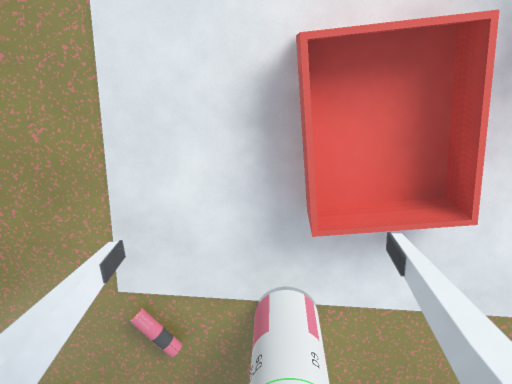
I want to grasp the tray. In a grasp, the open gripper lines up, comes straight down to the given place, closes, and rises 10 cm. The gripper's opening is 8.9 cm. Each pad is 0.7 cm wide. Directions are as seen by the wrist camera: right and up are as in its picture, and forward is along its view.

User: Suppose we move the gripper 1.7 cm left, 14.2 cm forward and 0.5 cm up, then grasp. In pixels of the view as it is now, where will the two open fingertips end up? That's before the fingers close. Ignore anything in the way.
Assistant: (168, 212) and (293, 208)

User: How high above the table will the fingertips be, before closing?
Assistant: 2.3 cm

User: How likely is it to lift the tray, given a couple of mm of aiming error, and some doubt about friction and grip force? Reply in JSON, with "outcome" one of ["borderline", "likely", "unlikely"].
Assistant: {"outcome": "unlikely"}

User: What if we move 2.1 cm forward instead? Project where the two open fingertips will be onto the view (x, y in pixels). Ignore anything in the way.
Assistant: (142, 240) and (368, 234)

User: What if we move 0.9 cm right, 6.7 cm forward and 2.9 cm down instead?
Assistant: (185, 284) and (358, 281)

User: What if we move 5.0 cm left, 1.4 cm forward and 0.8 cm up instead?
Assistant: (6, 221) and (237, 213)

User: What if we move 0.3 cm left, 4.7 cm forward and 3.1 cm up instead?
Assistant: (152, 168) and (344, 160)

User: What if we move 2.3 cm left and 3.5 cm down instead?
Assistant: (58, 349) and (316, 346)

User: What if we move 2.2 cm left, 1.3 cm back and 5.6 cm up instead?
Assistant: (40, 74) and (329, 58)
